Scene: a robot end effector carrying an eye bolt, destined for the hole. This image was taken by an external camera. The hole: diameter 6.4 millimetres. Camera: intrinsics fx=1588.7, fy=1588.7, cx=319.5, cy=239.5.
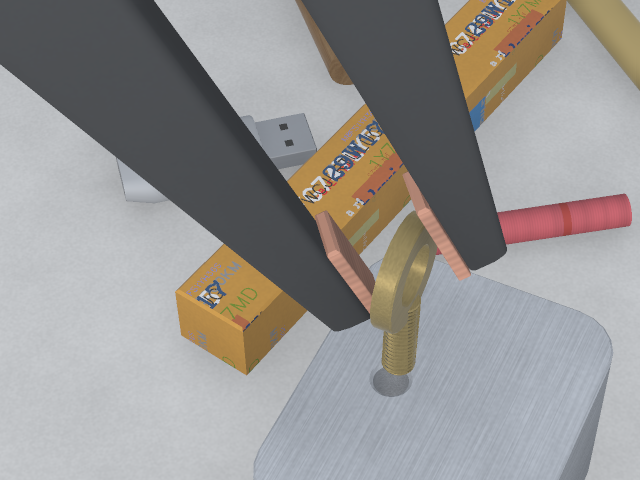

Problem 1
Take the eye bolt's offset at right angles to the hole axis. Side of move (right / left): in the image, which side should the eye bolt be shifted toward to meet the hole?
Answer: Left
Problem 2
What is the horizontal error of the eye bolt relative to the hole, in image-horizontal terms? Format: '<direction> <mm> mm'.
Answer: right 1 mm
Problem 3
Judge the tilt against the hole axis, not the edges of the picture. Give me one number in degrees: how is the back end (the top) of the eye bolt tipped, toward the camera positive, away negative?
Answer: -2°
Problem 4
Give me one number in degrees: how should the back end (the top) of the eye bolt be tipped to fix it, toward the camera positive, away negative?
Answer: +2°
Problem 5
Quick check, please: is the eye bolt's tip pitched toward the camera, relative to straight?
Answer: Yes
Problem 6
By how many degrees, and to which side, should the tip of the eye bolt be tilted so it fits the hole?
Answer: 2° to the right
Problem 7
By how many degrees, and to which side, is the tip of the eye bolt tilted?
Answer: 2° to the left
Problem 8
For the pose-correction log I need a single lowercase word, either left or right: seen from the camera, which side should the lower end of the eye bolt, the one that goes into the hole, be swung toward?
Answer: right
